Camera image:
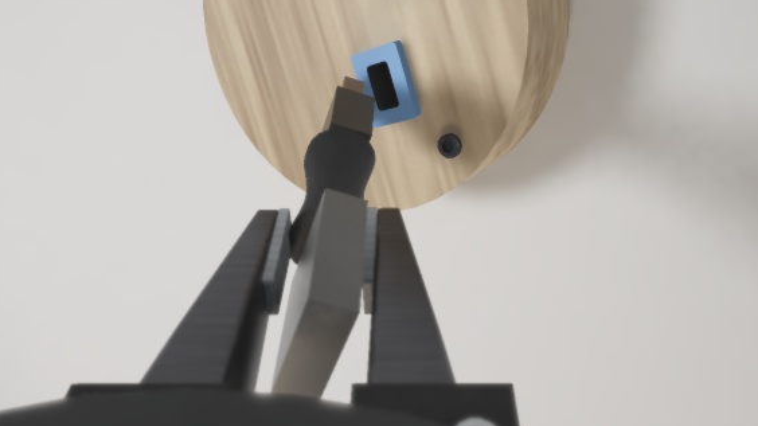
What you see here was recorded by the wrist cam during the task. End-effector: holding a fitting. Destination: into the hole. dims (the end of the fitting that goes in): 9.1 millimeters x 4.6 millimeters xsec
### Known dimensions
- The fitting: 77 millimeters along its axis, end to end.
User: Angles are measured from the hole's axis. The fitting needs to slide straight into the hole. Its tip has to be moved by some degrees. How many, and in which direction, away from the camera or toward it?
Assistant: 24 degrees, toward the camera.
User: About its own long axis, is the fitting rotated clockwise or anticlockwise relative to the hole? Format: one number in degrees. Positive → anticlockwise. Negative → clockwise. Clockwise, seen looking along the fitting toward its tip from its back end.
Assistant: -43
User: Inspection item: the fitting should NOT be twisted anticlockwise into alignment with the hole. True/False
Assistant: False
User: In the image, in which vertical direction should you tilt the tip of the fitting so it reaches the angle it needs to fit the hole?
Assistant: Down
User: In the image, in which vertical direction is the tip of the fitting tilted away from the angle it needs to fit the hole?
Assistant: Up
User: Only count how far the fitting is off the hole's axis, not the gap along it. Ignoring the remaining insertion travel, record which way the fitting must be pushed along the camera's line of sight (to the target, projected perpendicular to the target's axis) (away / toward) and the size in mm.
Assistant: Toward, 7.7 mm
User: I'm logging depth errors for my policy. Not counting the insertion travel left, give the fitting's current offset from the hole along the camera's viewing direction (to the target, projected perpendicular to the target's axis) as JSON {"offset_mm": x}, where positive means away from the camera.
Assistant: {"offset_mm": 7.7}
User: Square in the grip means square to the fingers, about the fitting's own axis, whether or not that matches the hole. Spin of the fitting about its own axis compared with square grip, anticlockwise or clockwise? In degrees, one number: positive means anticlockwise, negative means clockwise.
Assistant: -21
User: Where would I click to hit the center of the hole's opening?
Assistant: [382, 86]
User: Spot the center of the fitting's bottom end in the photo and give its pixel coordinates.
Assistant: [348, 95]
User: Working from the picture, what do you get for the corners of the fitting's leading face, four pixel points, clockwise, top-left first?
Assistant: [345, 75], [364, 81], [352, 114], [333, 108]
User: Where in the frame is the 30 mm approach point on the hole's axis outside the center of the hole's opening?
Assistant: [295, 116]
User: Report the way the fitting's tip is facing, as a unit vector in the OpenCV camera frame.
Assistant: [0.03, -0.57, 0.82]
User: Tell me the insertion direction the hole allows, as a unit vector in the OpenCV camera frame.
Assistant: [0.55, -0.31, 0.78]
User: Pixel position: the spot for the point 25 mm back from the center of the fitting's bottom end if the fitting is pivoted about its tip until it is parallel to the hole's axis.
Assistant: [274, 120]
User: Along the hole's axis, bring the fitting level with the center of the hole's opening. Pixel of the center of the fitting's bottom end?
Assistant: [355, 93]
